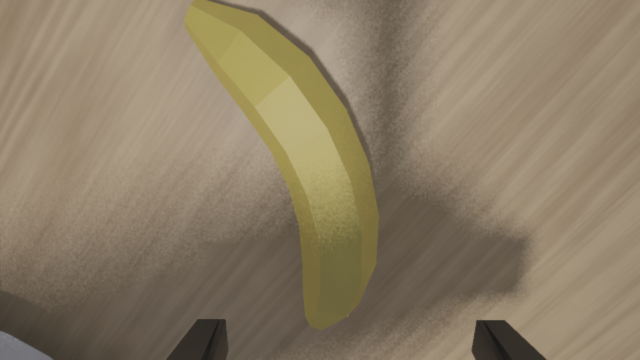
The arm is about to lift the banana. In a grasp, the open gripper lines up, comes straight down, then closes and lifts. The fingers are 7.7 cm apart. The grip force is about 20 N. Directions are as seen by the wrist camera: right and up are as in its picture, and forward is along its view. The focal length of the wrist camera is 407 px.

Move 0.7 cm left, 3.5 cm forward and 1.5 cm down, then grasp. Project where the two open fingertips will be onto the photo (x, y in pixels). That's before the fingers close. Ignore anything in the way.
[231, 338] and [423, 339]

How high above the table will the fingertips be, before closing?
0.6 cm

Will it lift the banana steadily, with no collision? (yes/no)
no
